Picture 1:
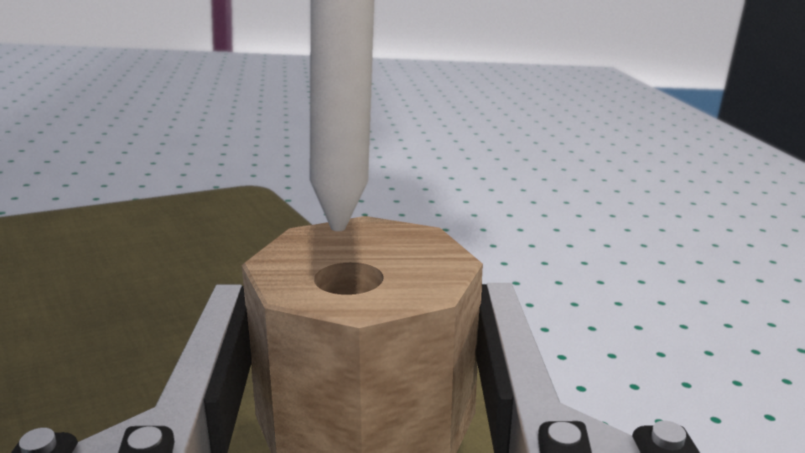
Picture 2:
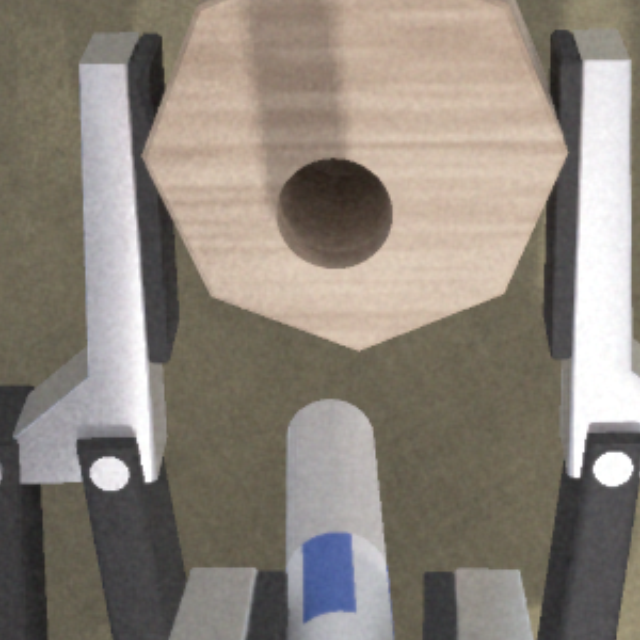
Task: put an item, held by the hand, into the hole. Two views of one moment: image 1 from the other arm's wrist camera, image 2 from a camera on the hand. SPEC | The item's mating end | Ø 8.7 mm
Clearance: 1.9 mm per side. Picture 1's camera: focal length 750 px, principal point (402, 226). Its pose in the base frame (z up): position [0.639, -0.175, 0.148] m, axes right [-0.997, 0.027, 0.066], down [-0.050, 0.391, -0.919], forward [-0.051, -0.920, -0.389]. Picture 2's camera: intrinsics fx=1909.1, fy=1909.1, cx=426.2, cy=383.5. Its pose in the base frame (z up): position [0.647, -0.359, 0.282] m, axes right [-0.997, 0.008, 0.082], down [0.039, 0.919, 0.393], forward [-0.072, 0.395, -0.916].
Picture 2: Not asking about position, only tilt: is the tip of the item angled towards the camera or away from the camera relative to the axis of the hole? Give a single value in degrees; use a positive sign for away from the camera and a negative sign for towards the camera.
1.9
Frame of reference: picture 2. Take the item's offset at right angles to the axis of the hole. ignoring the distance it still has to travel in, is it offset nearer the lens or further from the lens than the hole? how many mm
further from the lens, 15.3 mm
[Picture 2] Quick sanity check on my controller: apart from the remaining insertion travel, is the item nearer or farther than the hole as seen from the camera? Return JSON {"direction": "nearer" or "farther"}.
{"direction": "farther"}
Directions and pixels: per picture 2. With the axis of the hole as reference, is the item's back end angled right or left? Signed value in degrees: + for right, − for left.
2.6
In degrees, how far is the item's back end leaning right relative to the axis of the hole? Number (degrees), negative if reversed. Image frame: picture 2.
2.6
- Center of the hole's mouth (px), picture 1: (348, 277)
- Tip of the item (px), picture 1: (338, 228)
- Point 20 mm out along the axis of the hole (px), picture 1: (345, 172)
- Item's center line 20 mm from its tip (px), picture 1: (340, 97)
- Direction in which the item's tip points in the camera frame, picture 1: [-0.05, 0.93, 0.37]
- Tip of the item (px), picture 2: (328, 408)
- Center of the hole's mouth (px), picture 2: (334, 214)
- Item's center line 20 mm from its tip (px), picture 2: (332, 493)
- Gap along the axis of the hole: 16.5 mm
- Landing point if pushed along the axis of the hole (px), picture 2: (332, 346)
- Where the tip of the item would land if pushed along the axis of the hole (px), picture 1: (341, 322)
